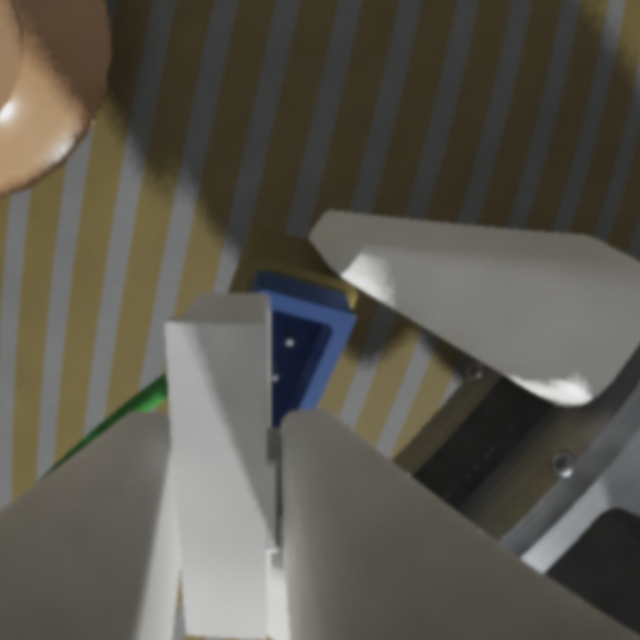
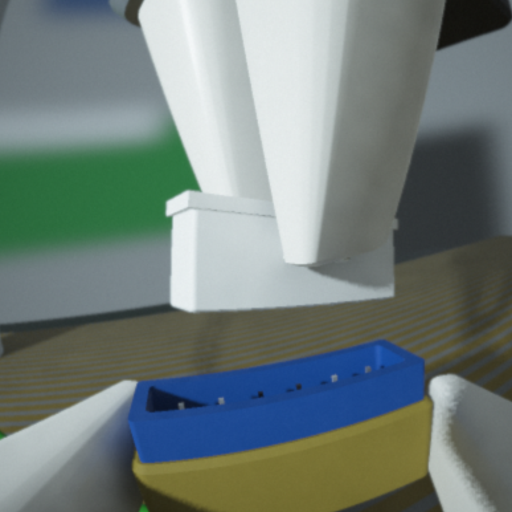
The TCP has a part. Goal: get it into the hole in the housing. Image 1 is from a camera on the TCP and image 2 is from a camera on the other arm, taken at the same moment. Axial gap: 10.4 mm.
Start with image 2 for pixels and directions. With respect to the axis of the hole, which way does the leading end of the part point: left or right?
Left
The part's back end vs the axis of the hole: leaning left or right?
Right
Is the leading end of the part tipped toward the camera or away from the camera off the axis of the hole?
Toward
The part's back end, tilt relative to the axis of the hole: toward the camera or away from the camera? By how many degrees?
8.4° away
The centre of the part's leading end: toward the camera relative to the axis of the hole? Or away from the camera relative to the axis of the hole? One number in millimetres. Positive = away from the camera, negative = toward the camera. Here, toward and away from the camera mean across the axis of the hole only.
+5.2
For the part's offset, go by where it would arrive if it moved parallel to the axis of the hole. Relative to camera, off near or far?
Far
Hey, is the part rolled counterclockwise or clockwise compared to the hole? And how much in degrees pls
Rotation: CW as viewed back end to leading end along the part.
19.7° counterclockwise
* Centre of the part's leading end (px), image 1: (236, 442)
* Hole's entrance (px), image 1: (253, 432)
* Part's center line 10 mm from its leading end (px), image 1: (226, 484)
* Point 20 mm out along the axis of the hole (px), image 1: (252, 531)
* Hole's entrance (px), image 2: (278, 379)
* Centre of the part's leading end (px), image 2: (298, 304)
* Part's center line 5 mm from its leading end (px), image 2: (298, 272)
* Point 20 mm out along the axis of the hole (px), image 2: (264, 249)
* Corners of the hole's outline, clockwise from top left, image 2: (149, 385), (378, 344), (407, 360), (144, 413)
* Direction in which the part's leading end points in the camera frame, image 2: [0.00, 0.98, -0.17]
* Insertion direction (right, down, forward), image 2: [0.09, 1.00, -0.02]
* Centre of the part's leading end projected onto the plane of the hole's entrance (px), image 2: (304, 364)
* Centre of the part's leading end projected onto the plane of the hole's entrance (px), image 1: (238, 396)
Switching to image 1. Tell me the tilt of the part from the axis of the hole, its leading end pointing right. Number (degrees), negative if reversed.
+4.3
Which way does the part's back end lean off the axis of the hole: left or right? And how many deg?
4.3° left
